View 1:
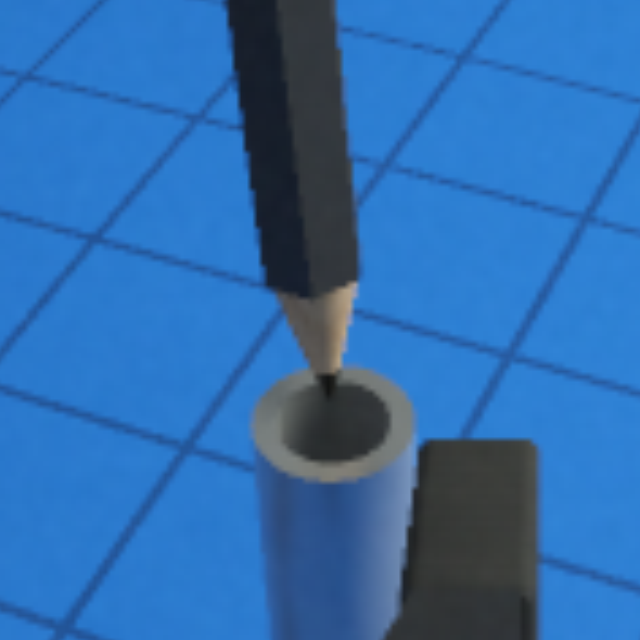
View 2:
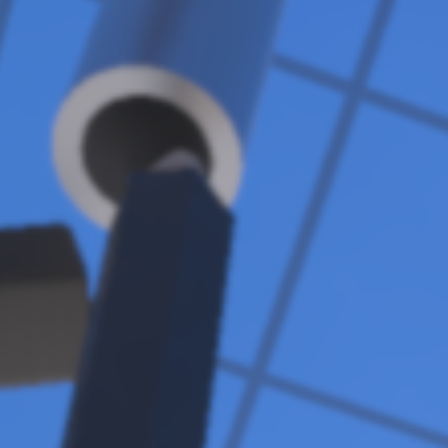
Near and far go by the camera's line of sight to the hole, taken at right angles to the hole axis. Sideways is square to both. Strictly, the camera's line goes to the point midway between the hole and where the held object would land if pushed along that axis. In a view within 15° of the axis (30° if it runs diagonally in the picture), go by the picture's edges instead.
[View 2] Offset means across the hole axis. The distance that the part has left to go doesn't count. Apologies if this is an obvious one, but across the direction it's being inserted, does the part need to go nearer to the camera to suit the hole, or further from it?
further
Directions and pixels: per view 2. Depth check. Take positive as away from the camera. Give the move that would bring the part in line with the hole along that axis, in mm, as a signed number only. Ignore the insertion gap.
+1.4
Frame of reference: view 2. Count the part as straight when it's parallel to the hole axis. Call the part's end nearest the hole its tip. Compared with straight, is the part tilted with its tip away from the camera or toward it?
It's tilted with its tip away from the camera.
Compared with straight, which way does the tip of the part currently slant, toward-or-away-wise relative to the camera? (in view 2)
Away from the camera
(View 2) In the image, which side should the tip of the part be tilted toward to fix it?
Right
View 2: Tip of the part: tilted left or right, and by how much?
Left by 2°
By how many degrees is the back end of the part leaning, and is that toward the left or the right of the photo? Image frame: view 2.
2°, toward the right.
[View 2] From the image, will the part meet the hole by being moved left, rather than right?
Yes
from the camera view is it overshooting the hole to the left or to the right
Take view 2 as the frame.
to the right
